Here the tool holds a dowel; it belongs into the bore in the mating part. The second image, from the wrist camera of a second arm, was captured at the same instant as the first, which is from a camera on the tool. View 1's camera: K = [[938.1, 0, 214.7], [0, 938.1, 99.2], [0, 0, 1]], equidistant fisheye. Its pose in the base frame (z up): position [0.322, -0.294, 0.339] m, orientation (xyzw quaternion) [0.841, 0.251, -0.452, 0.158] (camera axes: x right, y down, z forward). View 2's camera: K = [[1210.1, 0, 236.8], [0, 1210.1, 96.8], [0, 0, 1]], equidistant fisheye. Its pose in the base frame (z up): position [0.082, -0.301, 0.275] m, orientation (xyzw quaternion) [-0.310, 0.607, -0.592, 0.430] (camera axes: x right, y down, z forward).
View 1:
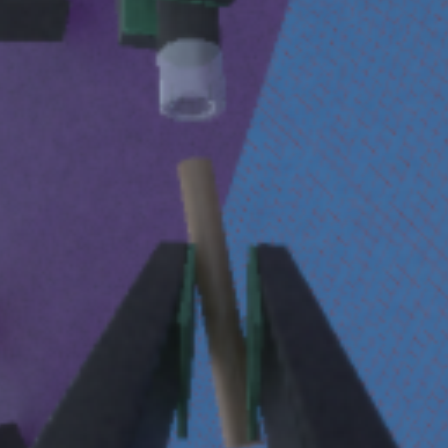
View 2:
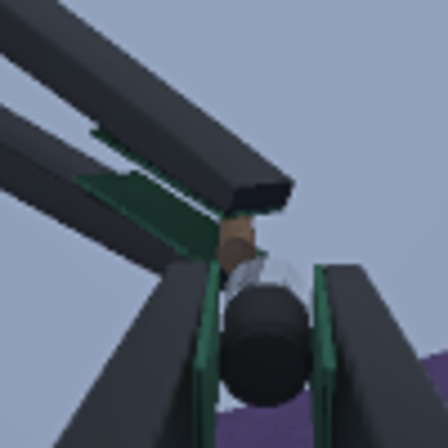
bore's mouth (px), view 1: (192, 108)
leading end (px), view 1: (195, 164)
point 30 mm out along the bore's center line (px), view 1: (202, 289)
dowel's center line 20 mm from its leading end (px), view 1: (216, 290)
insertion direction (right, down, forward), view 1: [-0.06, -0.89, 0.46]
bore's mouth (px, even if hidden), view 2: (266, 295)
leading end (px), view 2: (237, 256)
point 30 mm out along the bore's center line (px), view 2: (266, 229)
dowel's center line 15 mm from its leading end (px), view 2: (237, 236)
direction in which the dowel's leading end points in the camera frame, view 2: [0.00, 0.07, -1.00]
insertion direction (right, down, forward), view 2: [-0.03, 0.17, -0.98]
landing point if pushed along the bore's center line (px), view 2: (234, 283)
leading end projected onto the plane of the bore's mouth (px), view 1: (191, 96)
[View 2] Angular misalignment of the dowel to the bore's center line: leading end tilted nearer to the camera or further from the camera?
nearer
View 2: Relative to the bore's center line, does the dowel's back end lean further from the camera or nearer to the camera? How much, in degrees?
6° further
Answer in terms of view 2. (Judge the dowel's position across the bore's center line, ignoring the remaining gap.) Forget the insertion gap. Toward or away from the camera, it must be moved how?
Away from the camera
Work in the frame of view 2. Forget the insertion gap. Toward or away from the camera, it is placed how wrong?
Too much toward the camera
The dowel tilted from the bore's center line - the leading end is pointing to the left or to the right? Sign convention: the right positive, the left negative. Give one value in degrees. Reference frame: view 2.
1
